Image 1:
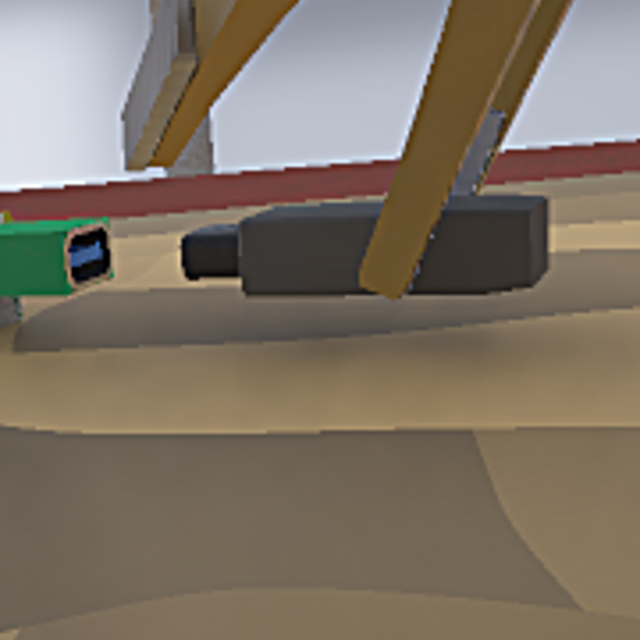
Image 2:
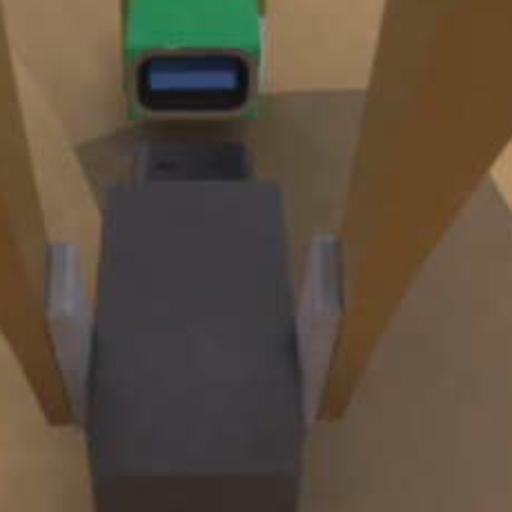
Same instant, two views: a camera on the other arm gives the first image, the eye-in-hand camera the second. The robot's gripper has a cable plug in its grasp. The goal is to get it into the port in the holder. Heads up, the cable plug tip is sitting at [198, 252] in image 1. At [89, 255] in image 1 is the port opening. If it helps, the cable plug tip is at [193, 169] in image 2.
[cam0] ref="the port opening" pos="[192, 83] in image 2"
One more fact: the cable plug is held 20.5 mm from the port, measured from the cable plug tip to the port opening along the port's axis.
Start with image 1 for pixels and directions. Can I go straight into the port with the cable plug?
Yes. It's lined up and straight, so push it straight in.
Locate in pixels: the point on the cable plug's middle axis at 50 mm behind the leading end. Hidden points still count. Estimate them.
[527, 241]
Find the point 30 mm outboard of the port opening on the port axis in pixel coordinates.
[252, 250]
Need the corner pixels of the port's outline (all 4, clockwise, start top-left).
[66, 238], [106, 225], [111, 271], [71, 286]
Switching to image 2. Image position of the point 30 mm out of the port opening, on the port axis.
[193, 217]
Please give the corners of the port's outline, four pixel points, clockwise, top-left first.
[136, 56], [249, 54], [247, 110], [138, 112]
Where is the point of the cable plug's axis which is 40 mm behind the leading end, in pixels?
[195, 417]
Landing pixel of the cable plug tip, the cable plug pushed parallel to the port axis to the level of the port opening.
[193, 83]
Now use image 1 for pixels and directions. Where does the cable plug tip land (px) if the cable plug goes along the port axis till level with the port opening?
[89, 255]
